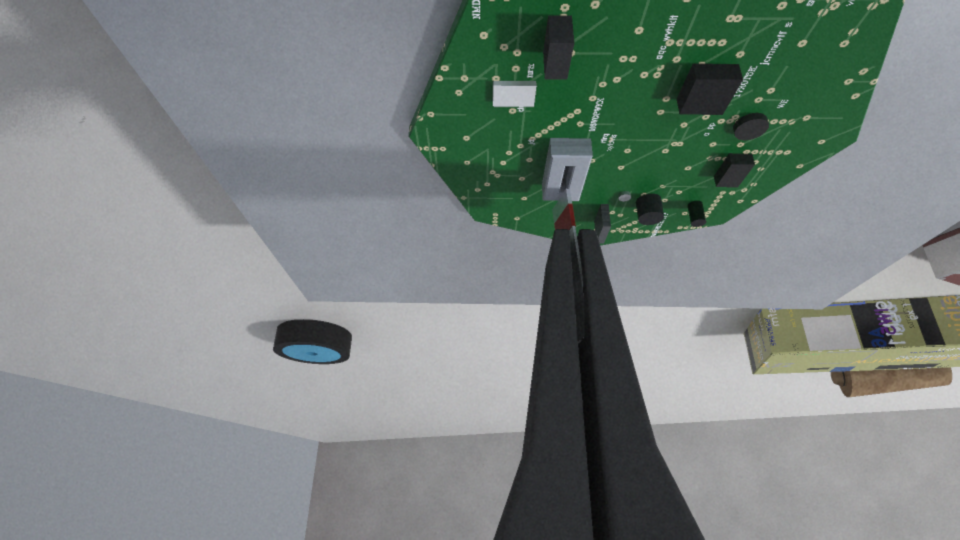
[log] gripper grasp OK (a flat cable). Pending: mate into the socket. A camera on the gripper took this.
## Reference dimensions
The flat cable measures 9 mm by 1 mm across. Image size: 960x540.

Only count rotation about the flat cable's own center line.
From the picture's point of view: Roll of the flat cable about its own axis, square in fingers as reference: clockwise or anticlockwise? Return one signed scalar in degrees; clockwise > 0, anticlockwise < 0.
13
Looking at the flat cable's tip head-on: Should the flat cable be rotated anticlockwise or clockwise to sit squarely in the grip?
clockwise
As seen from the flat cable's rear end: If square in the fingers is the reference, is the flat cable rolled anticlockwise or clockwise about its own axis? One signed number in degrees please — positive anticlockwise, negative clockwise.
-13
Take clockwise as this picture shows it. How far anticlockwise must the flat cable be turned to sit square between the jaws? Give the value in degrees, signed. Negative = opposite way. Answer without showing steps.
13
